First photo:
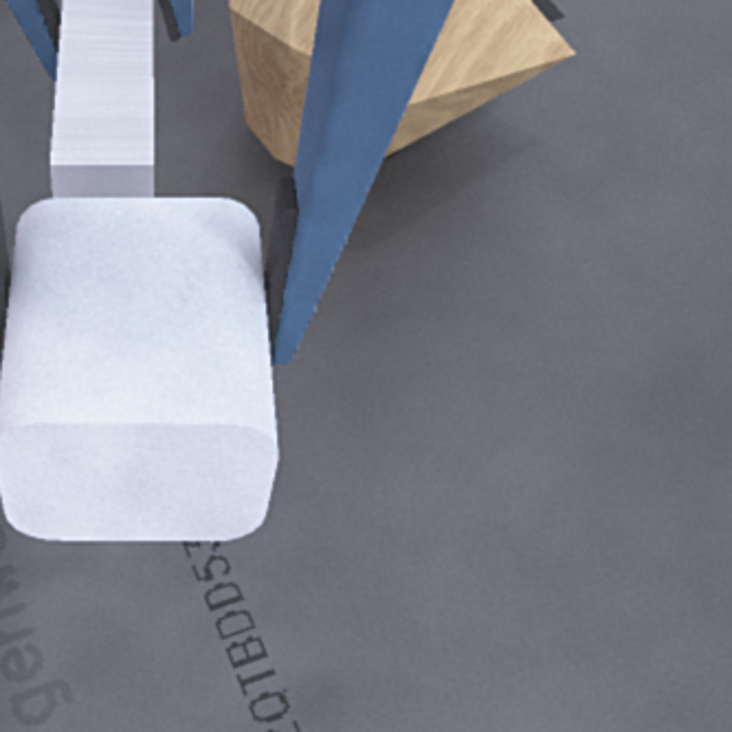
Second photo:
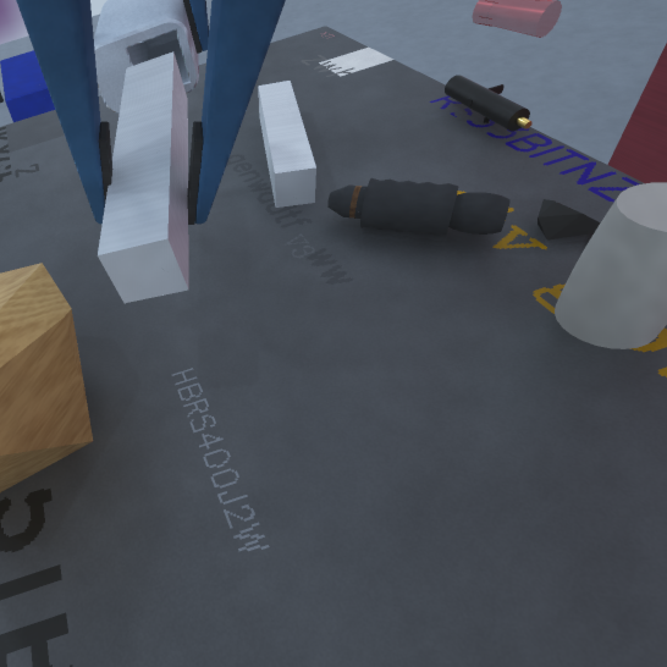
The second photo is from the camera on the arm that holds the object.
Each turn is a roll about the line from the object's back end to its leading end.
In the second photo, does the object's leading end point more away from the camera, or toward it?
away

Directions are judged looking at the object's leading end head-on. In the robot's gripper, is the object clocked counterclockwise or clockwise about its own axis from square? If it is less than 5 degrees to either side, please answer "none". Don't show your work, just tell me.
clockwise
